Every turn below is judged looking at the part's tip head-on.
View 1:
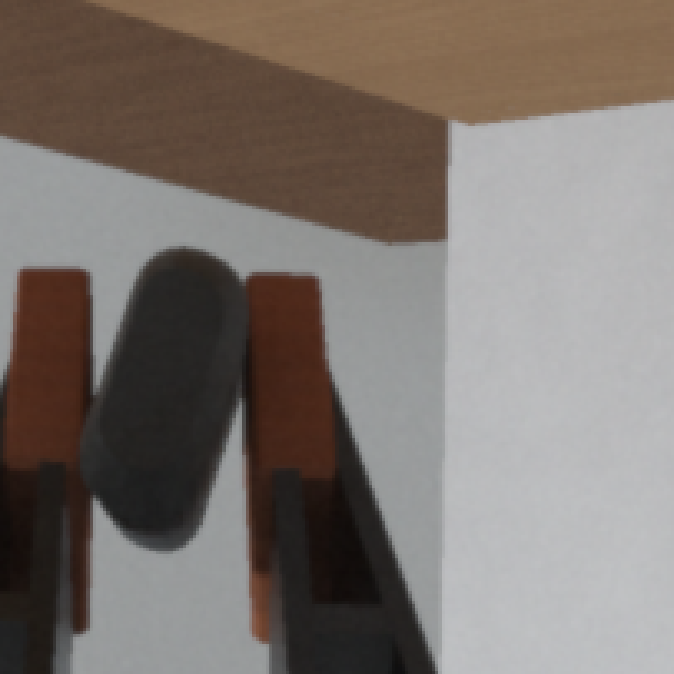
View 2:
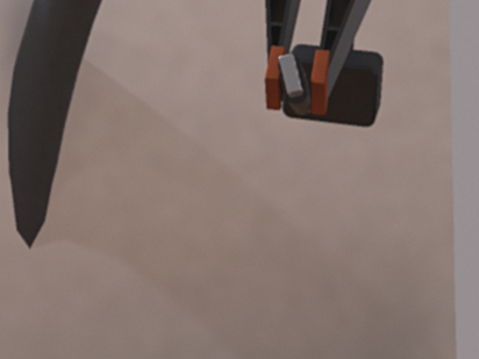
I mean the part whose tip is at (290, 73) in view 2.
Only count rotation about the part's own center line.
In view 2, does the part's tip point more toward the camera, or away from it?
toward
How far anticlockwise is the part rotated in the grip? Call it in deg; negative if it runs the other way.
20
